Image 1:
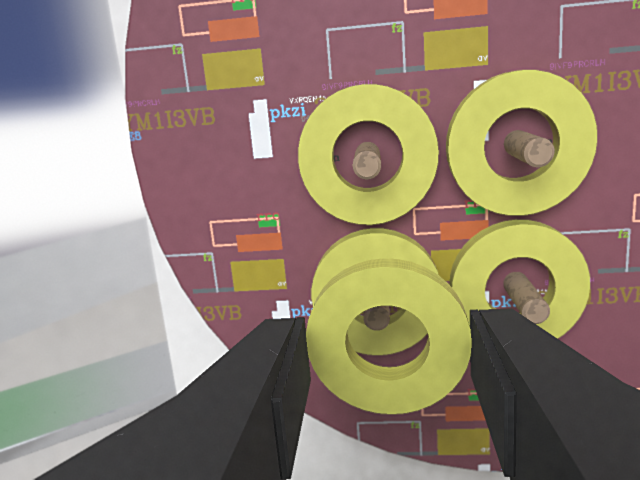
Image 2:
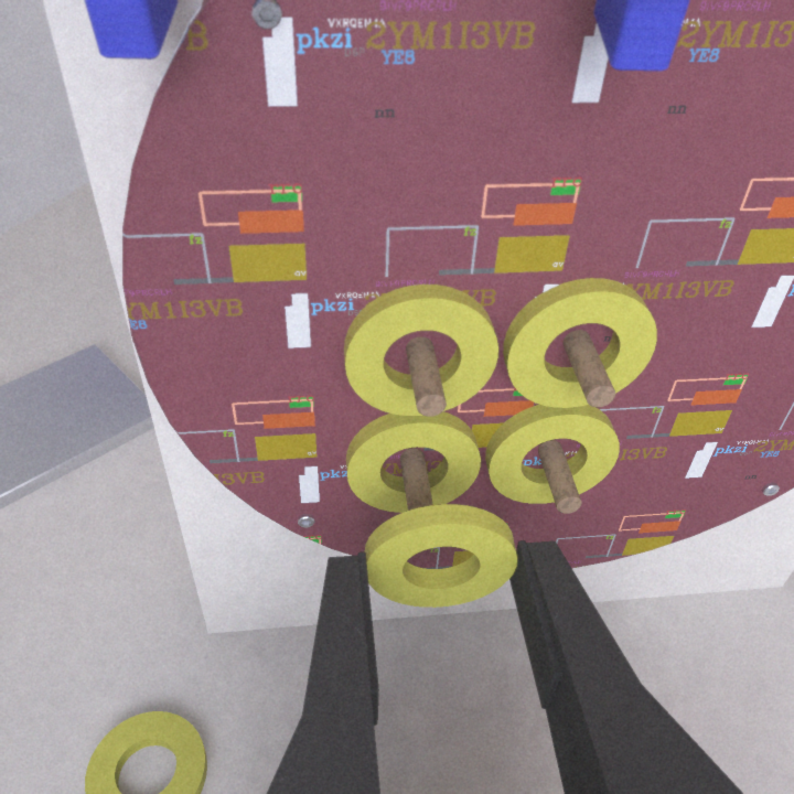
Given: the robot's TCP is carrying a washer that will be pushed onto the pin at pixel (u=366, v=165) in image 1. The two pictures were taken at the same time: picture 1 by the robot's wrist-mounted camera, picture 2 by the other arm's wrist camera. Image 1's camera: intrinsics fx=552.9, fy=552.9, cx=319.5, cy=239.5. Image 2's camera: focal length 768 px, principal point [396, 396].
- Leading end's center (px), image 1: [387, 331]
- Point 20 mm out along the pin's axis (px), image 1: [365, 181]
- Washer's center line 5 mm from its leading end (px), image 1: [387, 343]
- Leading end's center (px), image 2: [439, 548]
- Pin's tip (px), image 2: [432, 407]
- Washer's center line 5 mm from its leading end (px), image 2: [441, 567]
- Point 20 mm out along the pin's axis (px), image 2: [447, 480]
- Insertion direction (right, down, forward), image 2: [-0.11, -0.68, 0.72]
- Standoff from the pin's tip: 11 mm
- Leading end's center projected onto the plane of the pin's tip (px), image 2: [432, 512]
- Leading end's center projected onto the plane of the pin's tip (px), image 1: [386, 312]

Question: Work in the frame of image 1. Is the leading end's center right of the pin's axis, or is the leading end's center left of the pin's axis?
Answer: Right

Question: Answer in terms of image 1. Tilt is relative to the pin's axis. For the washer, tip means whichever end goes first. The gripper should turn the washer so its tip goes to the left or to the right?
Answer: So the tip goes to the left.

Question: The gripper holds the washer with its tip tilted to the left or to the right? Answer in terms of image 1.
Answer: The tip is tilted to the right.

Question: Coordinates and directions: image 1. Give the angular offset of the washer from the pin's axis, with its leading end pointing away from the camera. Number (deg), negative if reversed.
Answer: -2

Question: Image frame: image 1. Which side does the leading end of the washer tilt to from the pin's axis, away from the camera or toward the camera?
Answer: Toward

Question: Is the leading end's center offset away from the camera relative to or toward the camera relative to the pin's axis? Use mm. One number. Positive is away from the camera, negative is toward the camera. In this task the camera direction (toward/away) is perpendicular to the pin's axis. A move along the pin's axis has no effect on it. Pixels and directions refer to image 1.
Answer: +35

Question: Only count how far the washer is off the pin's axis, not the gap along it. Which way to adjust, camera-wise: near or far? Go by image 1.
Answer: Near.
